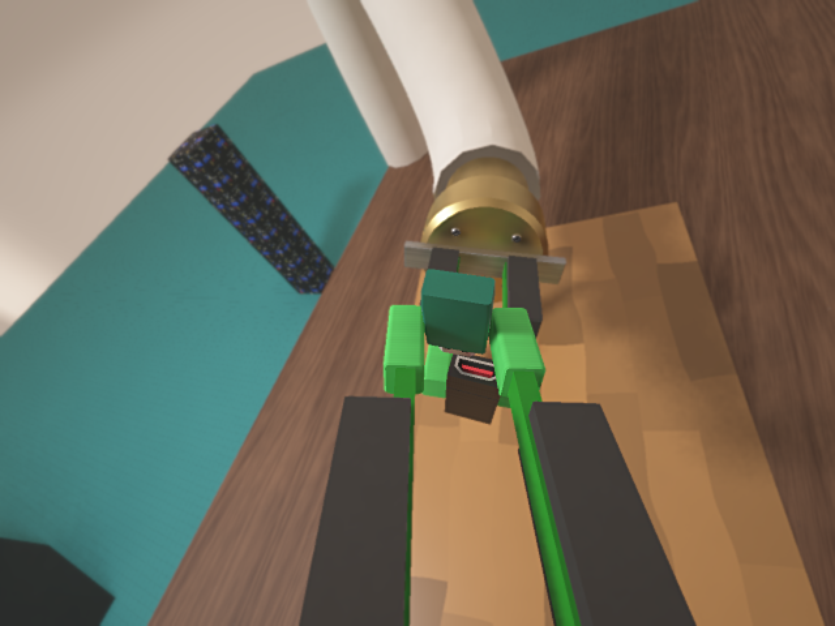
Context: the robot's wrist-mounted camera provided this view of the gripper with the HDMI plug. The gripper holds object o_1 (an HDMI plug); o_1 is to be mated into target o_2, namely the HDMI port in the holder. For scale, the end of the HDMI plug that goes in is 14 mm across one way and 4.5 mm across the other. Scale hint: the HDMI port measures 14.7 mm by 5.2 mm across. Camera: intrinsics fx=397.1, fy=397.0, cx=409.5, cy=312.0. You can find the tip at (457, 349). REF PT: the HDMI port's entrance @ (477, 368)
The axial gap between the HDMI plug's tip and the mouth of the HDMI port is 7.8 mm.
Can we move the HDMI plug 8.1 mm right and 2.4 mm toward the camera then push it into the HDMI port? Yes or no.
No. Swing the HDMI plug's tail end 7.3 deg away from the camera, pivoting on its tip. Turn it 2.8 deg clockwise, as seen from its tail end. Then make that move, and slide it straight in.

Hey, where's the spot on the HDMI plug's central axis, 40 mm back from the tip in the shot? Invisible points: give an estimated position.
(457, 289)

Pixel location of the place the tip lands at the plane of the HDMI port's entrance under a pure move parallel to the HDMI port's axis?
(456, 359)

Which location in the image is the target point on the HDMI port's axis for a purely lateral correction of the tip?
(479, 358)
